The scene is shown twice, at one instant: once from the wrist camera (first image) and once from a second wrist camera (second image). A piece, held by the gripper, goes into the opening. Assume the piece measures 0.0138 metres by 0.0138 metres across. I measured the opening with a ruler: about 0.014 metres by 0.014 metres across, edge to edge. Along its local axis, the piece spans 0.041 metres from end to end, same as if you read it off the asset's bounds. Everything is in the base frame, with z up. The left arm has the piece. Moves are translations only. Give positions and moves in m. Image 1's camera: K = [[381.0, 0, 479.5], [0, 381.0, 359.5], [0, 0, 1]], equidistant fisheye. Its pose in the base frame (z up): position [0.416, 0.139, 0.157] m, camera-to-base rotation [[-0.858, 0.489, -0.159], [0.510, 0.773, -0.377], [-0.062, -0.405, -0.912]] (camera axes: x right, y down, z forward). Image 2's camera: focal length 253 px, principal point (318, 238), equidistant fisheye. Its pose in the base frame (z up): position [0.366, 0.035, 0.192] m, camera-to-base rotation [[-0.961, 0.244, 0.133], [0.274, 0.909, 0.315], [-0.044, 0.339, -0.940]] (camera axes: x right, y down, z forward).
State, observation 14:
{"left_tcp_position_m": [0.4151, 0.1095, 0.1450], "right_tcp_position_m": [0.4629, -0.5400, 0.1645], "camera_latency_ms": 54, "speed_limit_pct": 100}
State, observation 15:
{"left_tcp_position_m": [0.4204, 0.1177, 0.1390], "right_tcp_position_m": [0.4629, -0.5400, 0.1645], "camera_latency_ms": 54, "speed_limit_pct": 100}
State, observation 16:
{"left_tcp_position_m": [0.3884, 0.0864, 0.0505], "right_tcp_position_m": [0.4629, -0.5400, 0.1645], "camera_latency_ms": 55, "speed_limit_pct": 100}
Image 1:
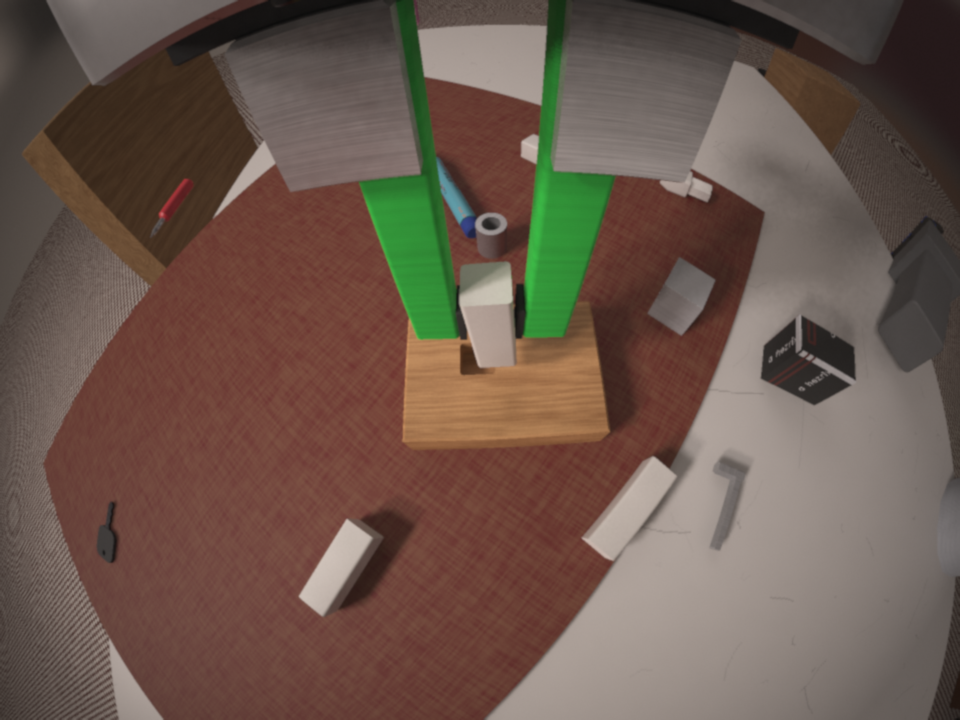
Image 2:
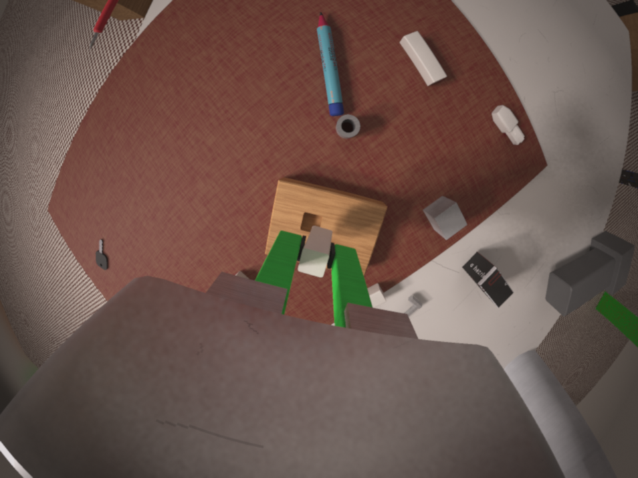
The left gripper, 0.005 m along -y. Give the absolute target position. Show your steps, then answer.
Now at [0.3884, 0.0864, 0.0505]
Move by [0.0000, -0.0050, 0.0000]
x: 0.3884 + 0.0000 = 0.3884
y: 0.0864 - 0.0050 = 0.0814
z: 0.0505 + 0.0000 = 0.0505
Final answer: [0.3884, 0.0814, 0.0505]
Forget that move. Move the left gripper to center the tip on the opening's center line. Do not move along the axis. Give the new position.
[0.3937, 0.0793, 0.0505]
